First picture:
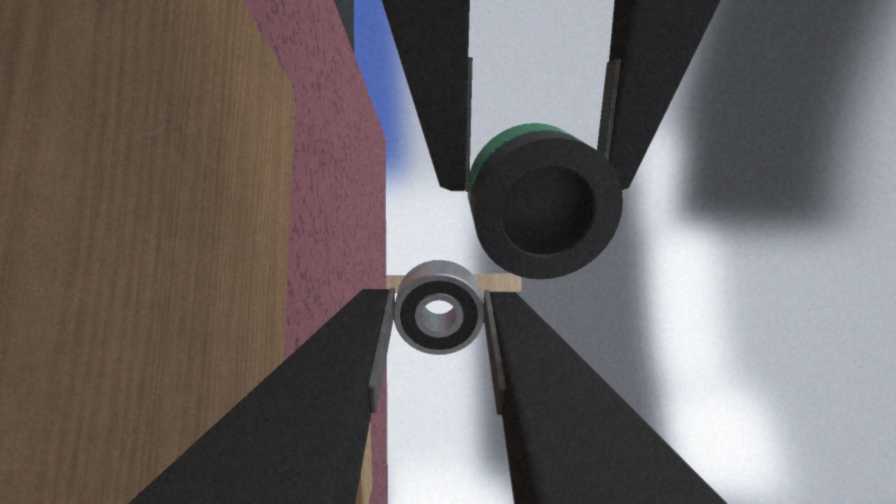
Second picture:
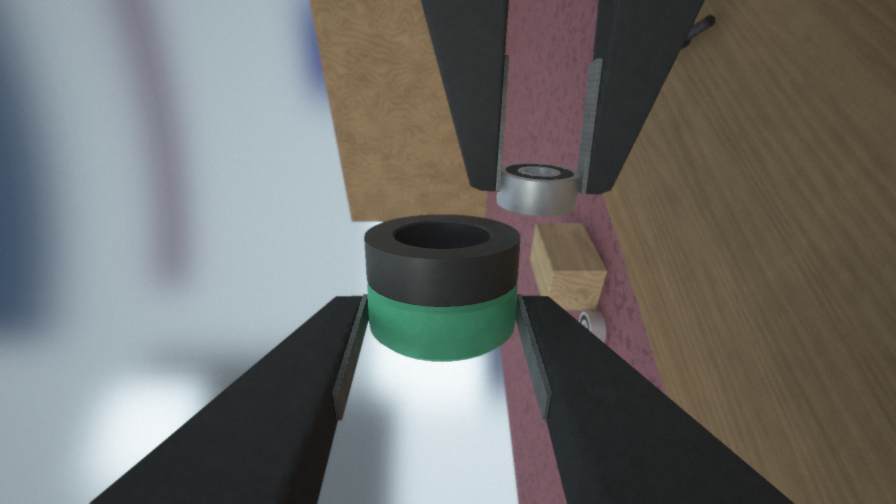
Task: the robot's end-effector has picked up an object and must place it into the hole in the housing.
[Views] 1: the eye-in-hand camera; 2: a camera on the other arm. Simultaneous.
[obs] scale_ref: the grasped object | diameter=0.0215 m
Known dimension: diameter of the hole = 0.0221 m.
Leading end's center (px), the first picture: (439, 299)
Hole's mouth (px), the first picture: (548, 213)
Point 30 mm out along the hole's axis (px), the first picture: (589, 271)
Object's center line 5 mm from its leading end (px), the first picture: (439, 308)
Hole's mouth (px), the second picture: (442, 233)
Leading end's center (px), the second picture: (535, 203)
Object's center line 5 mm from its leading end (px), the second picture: (537, 186)
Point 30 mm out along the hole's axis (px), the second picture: (442, 94)
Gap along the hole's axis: 2 mm
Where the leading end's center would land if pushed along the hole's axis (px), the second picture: (534, 210)
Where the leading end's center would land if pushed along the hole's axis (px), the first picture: (439, 295)

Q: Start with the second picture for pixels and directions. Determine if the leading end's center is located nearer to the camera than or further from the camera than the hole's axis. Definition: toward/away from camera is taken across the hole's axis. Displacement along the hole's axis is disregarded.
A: Further

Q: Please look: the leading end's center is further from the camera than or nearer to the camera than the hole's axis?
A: Further

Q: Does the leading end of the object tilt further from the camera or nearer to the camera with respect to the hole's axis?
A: Further

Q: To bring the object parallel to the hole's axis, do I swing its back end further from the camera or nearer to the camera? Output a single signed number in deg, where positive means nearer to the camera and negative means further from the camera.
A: -5

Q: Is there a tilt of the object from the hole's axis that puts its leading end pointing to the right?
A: No

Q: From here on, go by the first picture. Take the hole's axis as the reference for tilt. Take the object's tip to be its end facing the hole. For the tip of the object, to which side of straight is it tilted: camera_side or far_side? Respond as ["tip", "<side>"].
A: ["tip", "far_side"]

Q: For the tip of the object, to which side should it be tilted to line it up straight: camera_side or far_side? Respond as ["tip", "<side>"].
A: ["tip", "camera_side"]
